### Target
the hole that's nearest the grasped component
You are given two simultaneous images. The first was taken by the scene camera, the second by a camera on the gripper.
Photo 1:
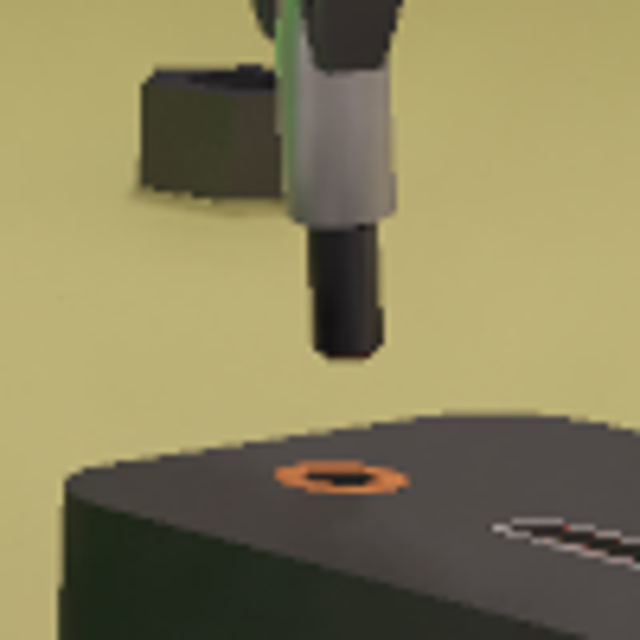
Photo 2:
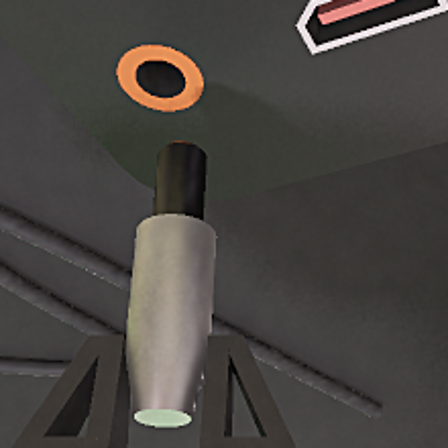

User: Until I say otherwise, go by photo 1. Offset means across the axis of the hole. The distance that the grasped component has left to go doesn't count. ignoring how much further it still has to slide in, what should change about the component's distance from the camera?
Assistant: make it farther
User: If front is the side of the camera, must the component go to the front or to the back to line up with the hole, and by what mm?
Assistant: To the back, 4.1 mm.
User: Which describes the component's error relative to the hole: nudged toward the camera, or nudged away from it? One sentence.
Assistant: It's nudged toward the camera.
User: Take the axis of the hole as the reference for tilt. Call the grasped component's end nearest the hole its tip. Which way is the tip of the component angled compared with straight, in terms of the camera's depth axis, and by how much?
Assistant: Away from the camera, 5°
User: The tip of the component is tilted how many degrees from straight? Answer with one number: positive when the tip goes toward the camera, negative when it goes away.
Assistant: -5°
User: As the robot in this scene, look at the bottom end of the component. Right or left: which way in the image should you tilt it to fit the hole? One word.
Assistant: left
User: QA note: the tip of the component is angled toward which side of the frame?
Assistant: Right
